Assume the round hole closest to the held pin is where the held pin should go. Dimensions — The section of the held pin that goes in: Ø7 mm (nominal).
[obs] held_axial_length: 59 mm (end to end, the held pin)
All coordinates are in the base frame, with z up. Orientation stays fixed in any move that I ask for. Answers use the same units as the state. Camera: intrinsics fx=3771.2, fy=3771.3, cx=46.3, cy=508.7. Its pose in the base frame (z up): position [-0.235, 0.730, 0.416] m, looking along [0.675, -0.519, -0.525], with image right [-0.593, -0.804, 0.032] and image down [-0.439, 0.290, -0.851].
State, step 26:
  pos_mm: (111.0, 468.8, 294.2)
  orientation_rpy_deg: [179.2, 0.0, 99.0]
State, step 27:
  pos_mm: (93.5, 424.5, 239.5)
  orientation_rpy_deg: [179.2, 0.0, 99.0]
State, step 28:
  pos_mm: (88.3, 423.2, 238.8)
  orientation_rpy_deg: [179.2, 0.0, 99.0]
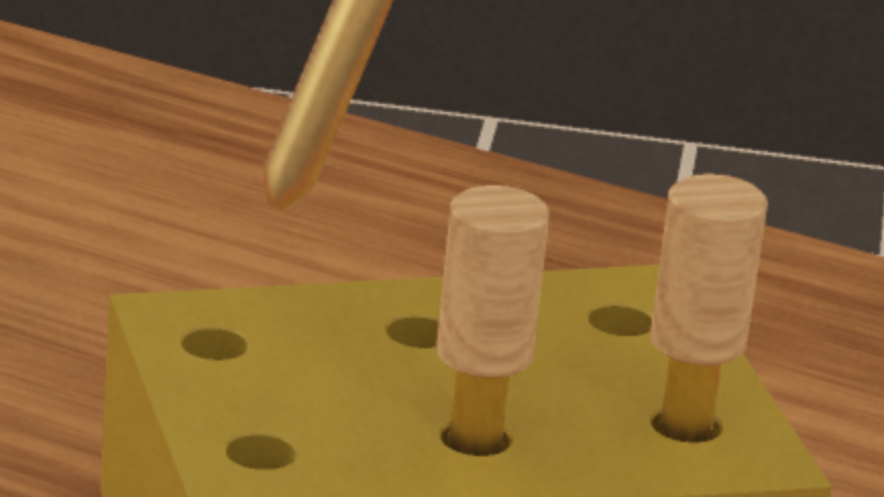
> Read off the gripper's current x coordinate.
88.3
